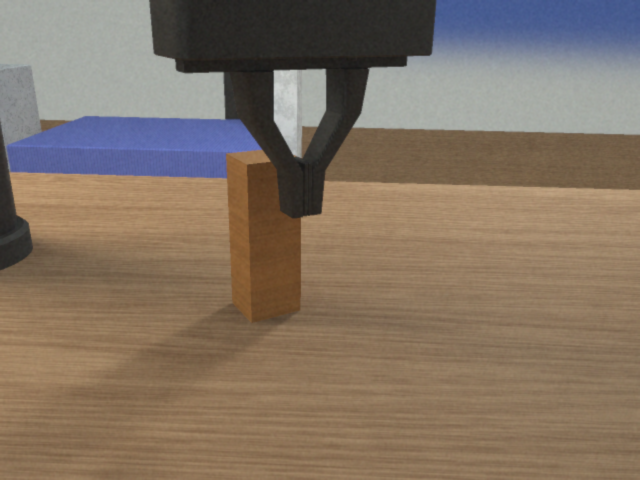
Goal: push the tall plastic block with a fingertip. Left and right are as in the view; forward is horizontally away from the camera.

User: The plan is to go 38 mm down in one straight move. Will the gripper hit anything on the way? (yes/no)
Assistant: no
